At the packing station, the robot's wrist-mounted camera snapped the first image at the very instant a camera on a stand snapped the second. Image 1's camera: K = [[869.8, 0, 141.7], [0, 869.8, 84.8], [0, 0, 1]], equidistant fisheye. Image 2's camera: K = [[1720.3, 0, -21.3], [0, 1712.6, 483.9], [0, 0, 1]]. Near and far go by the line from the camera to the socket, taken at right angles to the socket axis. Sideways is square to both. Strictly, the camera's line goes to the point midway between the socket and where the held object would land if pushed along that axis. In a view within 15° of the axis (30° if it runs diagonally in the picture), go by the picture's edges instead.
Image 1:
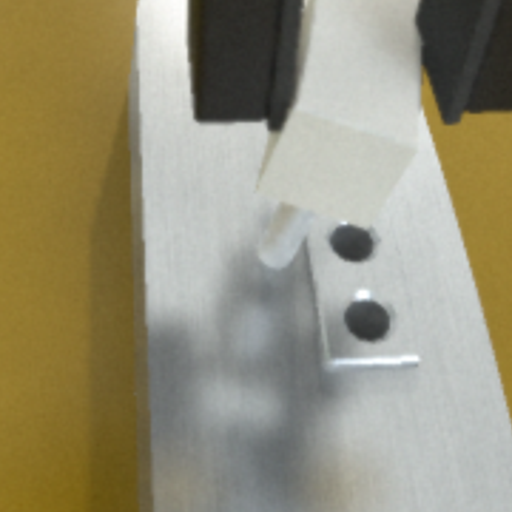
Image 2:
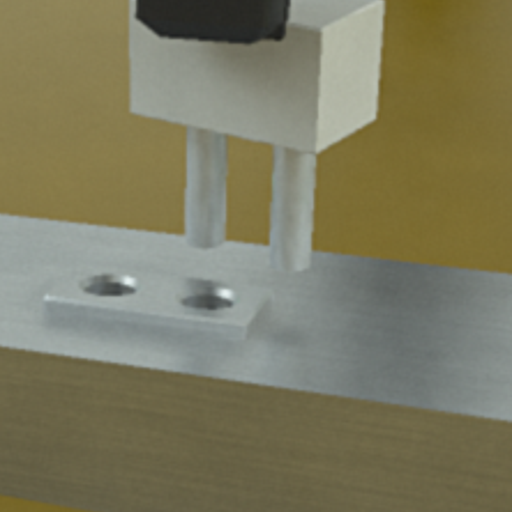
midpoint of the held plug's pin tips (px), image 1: (282, 217)
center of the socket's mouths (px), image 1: (361, 277)
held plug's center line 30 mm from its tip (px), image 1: (364, 52)
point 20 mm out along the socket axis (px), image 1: (408, 183)
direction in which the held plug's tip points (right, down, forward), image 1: [-0.18, 0.69, 0.70]
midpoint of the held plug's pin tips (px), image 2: (246, 252)
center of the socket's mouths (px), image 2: (158, 291)
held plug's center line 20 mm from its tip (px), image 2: (251, 92)
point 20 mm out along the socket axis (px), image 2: (164, 124)
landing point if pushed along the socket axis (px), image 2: (245, 272)
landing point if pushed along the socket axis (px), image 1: (278, 228)

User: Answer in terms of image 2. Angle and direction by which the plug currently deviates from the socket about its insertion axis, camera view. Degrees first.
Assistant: 17° clockwise

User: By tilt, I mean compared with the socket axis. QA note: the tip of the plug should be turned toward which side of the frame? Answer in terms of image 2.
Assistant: Left

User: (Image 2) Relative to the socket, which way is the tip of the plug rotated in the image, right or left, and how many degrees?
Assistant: Right, 2 degrees

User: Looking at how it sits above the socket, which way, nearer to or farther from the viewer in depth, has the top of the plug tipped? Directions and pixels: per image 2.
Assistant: Toward the viewer

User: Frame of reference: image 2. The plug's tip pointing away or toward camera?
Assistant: away

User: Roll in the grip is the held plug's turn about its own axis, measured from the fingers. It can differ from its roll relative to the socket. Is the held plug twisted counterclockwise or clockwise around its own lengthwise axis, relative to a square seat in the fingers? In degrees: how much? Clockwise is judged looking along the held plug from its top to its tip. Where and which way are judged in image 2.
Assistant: clockwise, 17 deg

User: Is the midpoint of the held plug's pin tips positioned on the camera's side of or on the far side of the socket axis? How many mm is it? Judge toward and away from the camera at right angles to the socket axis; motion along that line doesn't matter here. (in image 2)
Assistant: far side, 7.8 mm

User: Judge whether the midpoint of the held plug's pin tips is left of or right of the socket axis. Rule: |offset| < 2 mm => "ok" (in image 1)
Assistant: left

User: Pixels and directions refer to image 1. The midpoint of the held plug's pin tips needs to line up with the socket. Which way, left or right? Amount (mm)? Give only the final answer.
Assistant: right, 12.7 mm

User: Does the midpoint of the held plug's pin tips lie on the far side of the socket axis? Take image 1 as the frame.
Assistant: yes

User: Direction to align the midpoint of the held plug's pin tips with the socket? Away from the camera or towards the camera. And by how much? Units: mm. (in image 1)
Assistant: towards, 2.0 mm
